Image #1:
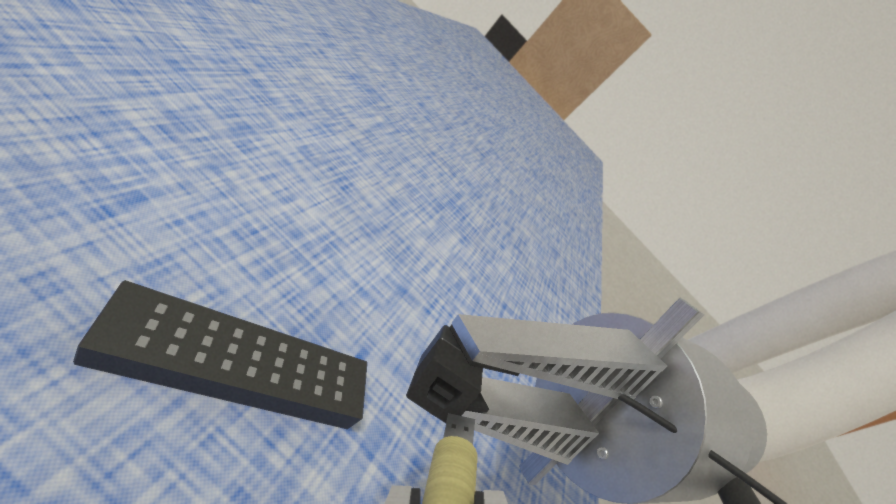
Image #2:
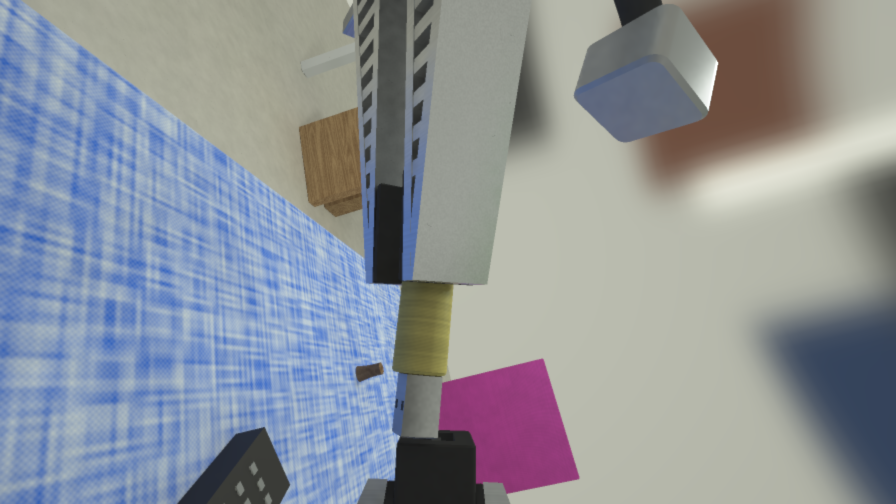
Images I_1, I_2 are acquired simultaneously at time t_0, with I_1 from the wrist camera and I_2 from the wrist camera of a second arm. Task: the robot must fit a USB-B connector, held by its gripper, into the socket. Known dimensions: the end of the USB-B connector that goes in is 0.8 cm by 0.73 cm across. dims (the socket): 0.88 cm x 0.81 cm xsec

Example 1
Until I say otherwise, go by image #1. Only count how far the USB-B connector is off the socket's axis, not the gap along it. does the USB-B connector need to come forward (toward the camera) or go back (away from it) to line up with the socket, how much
forward, 8.2 mm
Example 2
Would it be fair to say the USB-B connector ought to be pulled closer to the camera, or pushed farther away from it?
pulled
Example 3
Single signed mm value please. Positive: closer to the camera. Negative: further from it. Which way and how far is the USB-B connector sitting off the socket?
-8.2
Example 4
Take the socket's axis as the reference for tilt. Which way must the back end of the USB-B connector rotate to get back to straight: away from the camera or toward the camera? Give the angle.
Away from the camera, 4°
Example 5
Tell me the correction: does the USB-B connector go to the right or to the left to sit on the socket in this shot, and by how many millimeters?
To the left, 6.6 millimeters
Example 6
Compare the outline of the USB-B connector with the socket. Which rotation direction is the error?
Counterclockwise
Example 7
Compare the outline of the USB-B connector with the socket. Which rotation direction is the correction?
Clockwise
